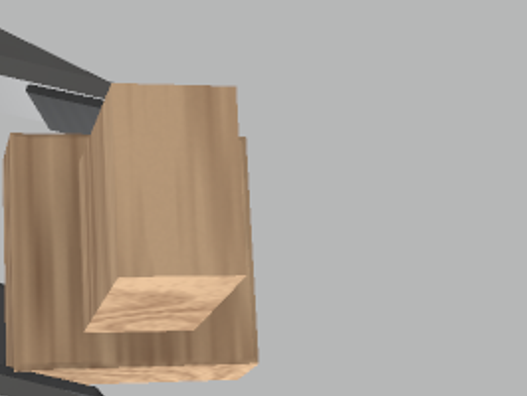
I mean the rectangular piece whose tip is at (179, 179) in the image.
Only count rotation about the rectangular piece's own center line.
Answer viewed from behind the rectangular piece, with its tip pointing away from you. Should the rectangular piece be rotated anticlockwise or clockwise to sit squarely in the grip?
anticlockwise

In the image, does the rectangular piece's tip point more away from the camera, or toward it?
toward

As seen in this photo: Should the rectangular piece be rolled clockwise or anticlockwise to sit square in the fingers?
clockwise

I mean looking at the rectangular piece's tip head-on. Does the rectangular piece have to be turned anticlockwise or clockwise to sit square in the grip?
clockwise
